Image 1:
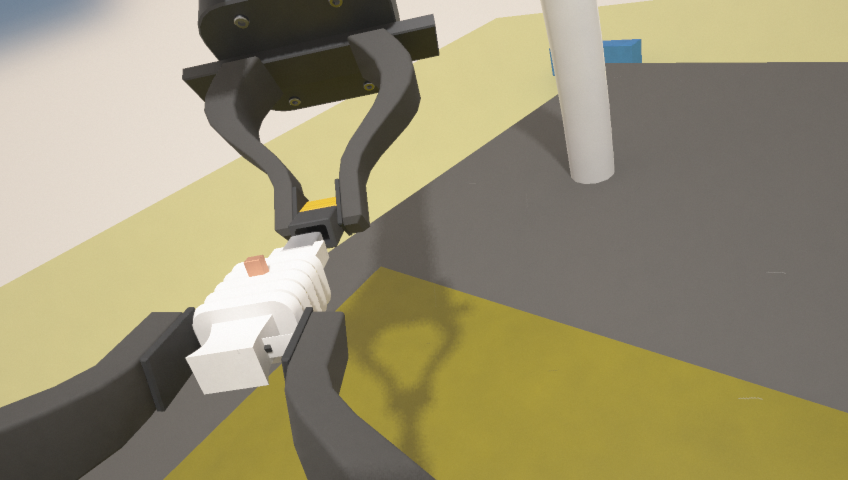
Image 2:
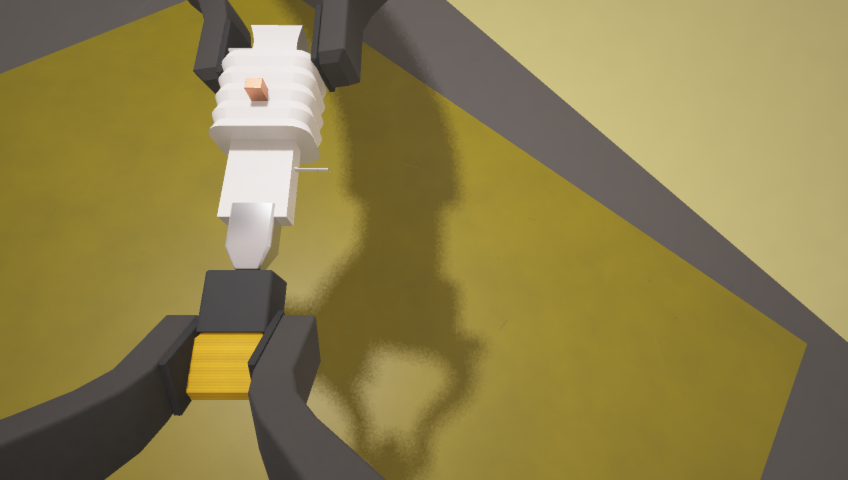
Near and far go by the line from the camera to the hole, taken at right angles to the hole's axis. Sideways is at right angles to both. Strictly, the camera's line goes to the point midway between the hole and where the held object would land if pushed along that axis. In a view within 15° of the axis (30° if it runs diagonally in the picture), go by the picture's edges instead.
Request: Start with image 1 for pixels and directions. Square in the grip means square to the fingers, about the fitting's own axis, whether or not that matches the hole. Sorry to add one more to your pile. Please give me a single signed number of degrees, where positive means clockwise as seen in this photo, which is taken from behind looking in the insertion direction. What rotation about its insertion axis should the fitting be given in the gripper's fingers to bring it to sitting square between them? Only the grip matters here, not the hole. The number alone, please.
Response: 10.6

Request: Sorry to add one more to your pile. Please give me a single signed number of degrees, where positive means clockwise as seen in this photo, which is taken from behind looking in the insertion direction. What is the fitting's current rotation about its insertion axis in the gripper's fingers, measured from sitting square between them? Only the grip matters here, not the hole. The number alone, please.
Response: -10.6

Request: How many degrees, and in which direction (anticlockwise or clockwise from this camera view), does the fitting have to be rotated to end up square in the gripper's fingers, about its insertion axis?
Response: 10.6°, clockwise
